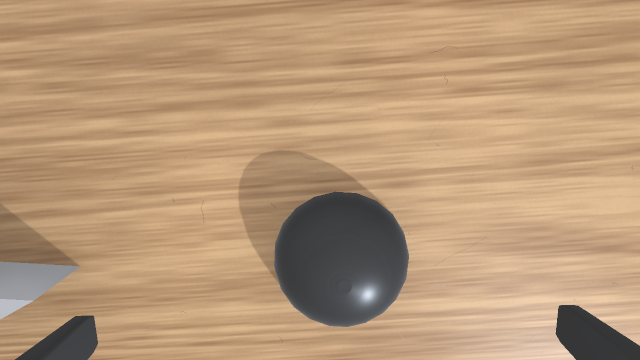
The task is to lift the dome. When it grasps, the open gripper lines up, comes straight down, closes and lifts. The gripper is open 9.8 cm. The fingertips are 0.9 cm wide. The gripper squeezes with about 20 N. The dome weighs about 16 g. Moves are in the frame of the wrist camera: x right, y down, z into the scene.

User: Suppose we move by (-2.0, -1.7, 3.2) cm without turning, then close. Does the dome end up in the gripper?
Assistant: No.

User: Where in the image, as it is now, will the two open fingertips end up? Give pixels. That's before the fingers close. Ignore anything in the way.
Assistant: (87, 231) and (424, 223)
